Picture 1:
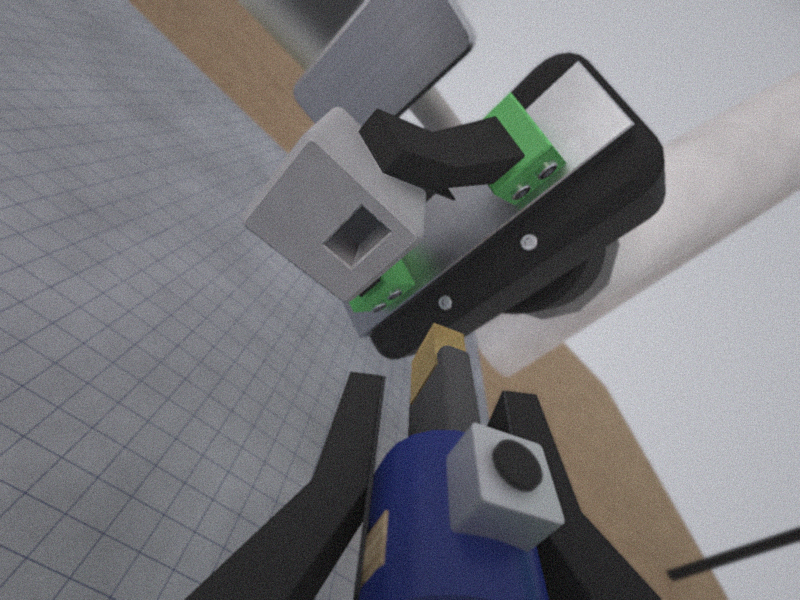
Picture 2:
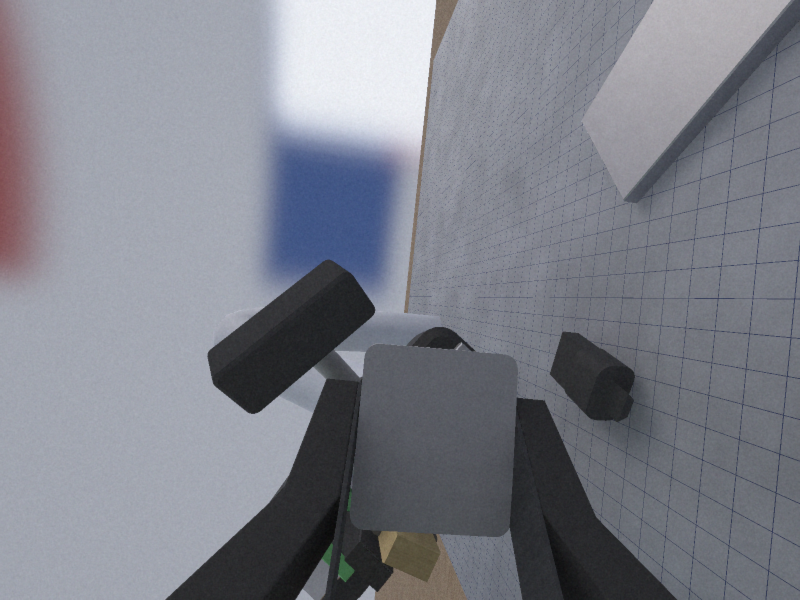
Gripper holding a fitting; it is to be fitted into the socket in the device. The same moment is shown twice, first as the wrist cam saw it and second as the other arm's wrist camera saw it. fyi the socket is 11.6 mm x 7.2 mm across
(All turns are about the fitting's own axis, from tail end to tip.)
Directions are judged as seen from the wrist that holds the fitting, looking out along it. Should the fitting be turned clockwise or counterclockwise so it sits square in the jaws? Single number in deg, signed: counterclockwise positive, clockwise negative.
16
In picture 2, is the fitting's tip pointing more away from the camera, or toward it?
Toward
